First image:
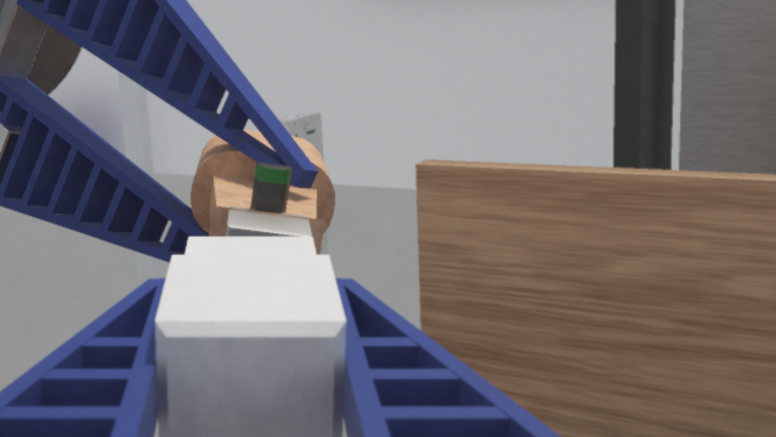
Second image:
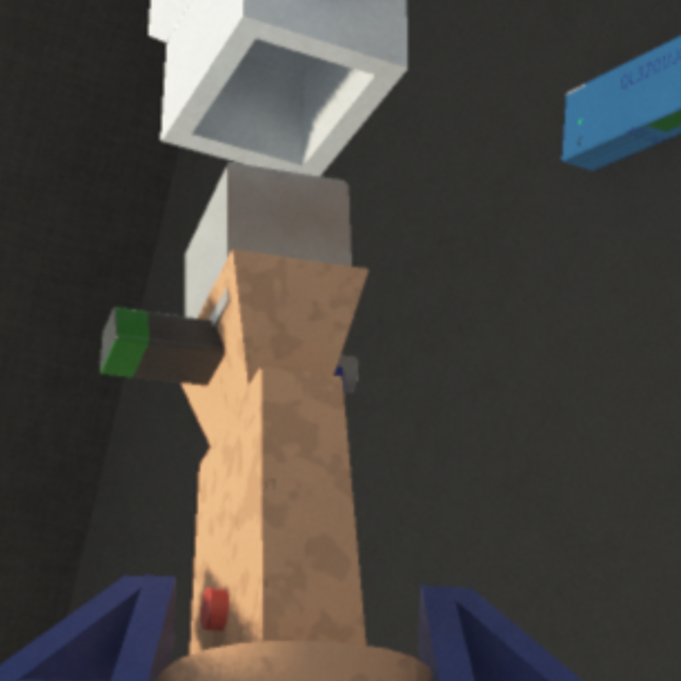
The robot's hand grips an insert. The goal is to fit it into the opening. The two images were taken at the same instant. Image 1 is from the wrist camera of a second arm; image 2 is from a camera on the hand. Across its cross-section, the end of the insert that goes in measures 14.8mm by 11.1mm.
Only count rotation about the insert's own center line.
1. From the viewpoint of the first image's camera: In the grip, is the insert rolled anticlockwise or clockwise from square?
Anticlockwise

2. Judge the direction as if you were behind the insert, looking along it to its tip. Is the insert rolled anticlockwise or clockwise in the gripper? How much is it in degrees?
Clockwise, 17 degrees

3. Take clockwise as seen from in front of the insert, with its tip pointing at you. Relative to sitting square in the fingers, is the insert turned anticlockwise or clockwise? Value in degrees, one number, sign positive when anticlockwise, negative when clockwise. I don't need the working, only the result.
17

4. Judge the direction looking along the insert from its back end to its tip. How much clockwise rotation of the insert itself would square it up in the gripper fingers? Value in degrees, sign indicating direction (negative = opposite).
-17
